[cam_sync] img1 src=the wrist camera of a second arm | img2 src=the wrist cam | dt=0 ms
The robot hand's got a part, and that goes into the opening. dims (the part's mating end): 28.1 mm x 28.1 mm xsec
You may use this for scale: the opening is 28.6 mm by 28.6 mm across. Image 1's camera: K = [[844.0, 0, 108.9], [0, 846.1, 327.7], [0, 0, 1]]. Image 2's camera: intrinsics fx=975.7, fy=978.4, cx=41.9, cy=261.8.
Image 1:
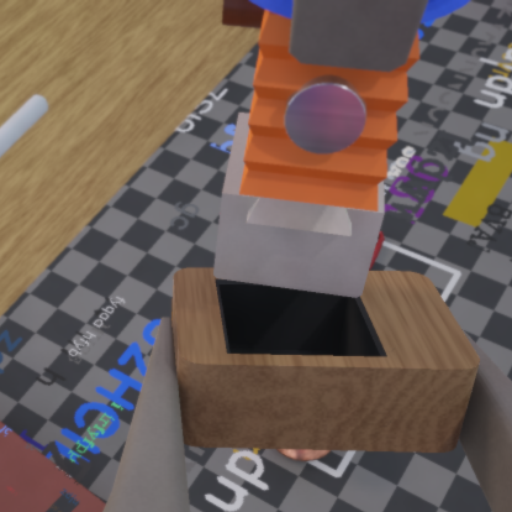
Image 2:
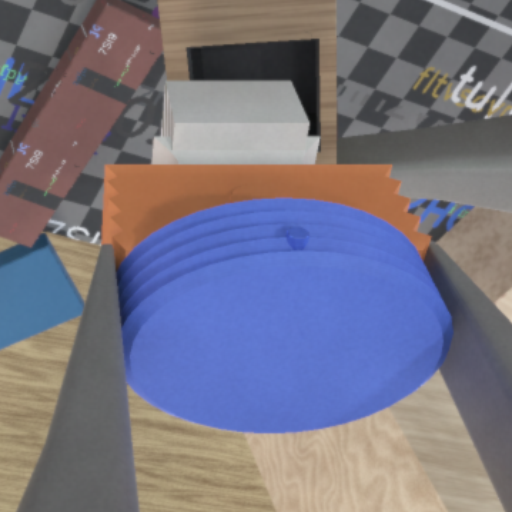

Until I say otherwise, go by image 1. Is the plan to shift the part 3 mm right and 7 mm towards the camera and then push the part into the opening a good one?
Not yet. Swing the part's back end 3° left and 13° away from the camera, pivoting on its tip. Turn it 11° counterclockwise, as seen from its back end. Then make that move, and push it straight in.
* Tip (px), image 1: (290, 244)
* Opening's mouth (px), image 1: (294, 315)
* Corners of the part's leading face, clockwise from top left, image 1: (232, 198), (357, 214), (356, 297), (216, 278)
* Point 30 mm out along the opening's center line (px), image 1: (313, 175)
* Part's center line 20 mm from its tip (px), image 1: (305, 161)
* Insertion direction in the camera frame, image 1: [0.00, 0.86, 0.52]
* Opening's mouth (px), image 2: (254, 100)
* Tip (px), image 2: (220, 133)
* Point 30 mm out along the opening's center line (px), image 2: (245, 169)
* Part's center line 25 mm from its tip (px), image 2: (237, 191)
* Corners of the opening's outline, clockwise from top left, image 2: (189, 50), (315, 42), (317, 149), (200, 153)
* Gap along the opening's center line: 12 mm
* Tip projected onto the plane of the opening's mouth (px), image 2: (225, 106)
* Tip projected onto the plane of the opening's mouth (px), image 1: (283, 297)
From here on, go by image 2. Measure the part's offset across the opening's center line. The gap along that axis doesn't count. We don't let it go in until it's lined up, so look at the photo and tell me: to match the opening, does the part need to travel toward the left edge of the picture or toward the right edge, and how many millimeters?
Toward the right edge, 7 mm
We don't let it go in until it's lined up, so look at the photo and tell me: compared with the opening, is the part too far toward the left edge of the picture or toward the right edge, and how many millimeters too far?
Toward the left edge, 7 mm
